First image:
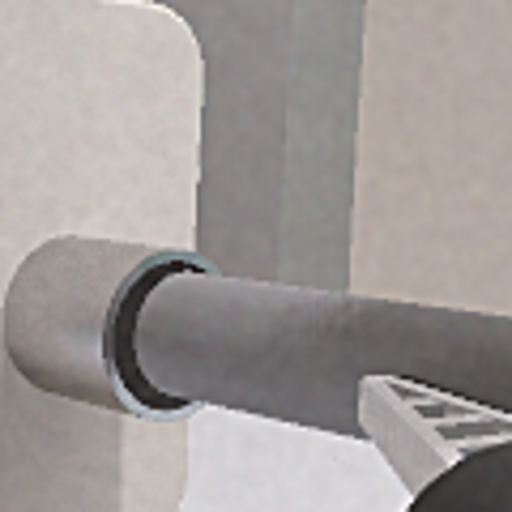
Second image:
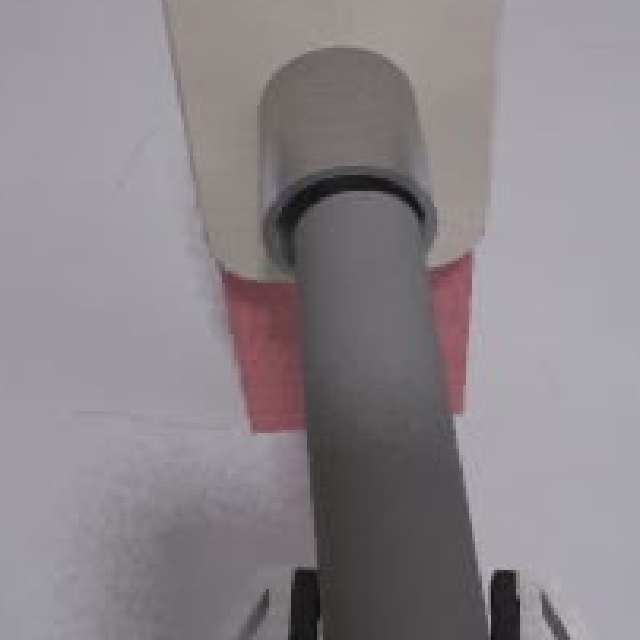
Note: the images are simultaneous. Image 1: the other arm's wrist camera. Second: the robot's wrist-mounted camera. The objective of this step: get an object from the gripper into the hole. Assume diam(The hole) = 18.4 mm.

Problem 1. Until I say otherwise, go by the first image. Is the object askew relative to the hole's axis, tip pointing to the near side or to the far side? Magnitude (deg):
0 degrees
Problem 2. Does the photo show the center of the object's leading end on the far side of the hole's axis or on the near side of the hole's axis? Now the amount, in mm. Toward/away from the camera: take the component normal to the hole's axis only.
0.6 mm to the far side
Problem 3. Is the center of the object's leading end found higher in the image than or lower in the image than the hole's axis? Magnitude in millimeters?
0.5 mm higher
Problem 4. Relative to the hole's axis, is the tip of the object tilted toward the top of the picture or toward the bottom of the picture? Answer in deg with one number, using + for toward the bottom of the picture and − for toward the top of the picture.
0
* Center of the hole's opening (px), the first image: (172, 336)
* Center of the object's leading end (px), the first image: (184, 334)
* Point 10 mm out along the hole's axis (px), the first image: (225, 346)
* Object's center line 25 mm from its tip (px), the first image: (327, 361)
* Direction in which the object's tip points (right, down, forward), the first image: [-0.82, -0.10, 0.56]
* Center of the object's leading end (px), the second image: (357, 236)
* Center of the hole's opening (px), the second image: (350, 231)
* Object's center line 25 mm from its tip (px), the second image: (378, 410)
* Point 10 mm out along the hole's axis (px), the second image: (357, 294)
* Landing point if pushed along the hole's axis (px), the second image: (356, 228)
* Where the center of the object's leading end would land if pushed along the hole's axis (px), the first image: (177, 332)
